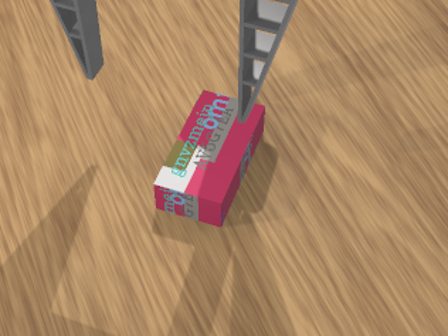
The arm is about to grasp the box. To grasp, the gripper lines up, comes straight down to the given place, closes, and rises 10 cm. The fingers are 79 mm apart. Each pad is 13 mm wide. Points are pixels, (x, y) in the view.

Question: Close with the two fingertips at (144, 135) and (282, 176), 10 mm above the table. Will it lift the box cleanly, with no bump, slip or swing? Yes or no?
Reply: Yes
